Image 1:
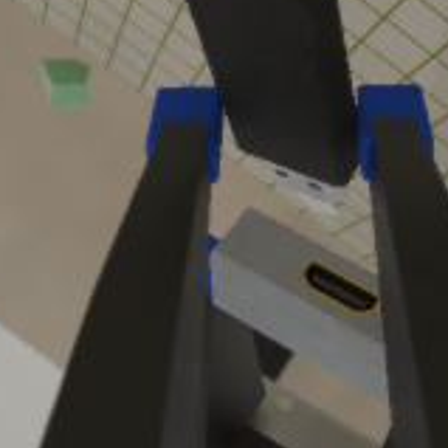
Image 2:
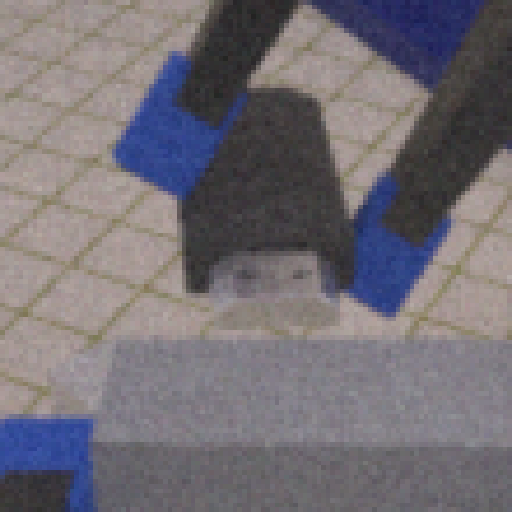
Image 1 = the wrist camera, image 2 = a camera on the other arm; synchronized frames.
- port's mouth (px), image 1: (339, 289)
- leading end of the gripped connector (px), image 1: (308, 183)
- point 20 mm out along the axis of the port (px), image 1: (348, 227)
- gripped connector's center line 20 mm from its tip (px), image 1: (288, 109)
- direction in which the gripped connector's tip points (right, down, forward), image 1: [0.13, 0.56, 0.81]
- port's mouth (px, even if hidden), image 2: (367, 389)
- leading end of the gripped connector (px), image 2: (278, 313)
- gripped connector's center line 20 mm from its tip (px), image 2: (261, 218)
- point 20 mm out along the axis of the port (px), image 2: (364, 297)
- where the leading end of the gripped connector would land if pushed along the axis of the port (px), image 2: (271, 414)
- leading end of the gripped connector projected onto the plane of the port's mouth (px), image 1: (303, 253)
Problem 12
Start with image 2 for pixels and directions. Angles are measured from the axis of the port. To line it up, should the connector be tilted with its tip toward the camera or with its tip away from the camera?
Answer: Tilt it 8.2° with its tip toward the camera.
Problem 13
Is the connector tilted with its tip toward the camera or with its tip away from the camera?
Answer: It's tilted 8.2° with its tip away from the camera.
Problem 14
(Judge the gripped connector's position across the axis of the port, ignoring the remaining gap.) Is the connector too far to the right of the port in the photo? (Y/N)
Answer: N
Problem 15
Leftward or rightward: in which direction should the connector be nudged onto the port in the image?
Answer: Rightward
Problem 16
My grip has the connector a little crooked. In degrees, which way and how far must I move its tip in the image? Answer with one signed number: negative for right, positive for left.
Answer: 7.8°
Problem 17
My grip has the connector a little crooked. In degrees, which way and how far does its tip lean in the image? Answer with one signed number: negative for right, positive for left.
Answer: -7.8°
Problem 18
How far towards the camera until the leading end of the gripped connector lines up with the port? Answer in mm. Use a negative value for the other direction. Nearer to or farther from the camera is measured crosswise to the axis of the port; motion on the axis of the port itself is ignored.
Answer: 3.0
